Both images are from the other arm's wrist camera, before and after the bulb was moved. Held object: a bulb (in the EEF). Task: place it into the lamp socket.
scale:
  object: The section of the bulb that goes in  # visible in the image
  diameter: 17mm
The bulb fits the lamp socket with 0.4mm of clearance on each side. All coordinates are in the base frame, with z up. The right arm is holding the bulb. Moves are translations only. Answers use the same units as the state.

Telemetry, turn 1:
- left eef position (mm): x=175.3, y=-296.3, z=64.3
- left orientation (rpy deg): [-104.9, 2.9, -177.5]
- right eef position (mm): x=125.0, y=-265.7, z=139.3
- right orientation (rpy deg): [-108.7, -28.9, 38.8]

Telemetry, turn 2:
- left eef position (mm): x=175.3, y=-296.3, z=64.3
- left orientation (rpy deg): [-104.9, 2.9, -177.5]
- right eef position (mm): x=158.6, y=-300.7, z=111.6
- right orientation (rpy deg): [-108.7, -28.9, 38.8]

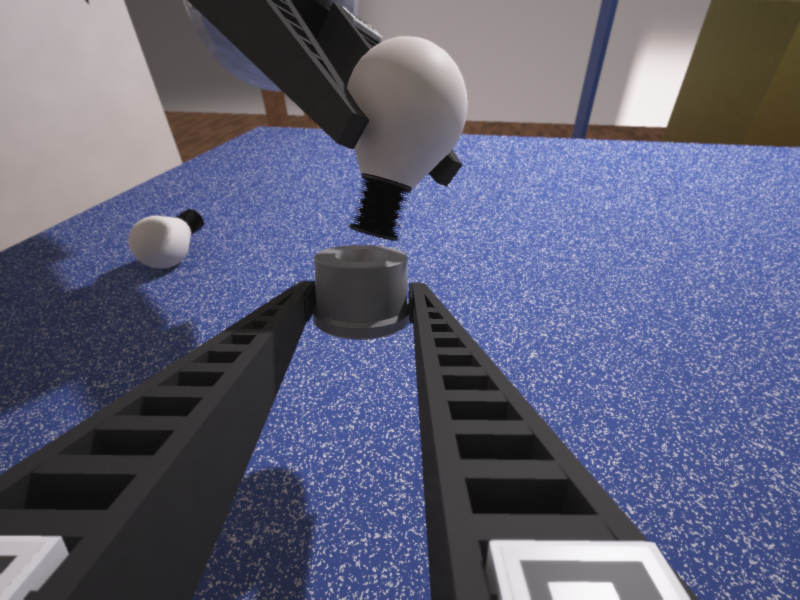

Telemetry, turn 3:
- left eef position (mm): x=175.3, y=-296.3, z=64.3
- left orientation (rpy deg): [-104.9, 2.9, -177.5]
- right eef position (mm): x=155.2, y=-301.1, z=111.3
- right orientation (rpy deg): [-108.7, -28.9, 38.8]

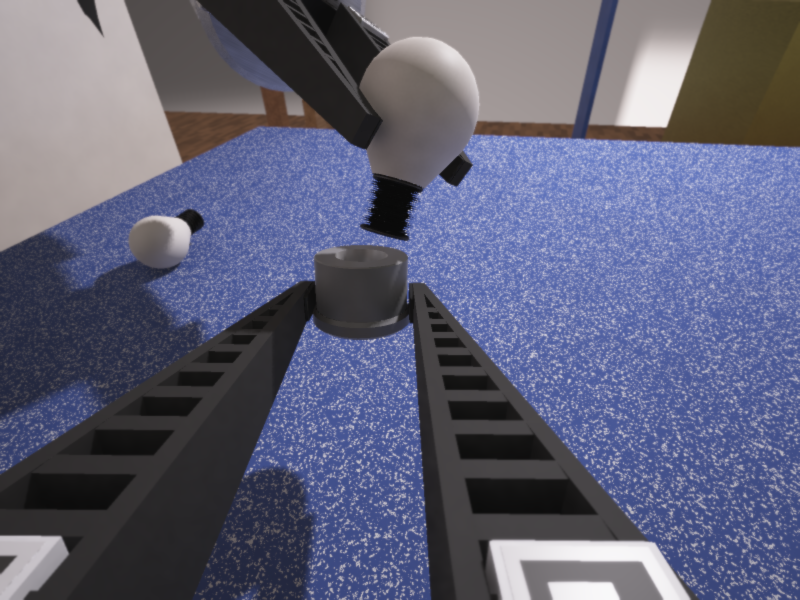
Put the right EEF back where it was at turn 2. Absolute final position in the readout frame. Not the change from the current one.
x=158.6, y=-300.7, z=111.6
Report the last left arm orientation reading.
[-104.9, 2.9, -177.5]
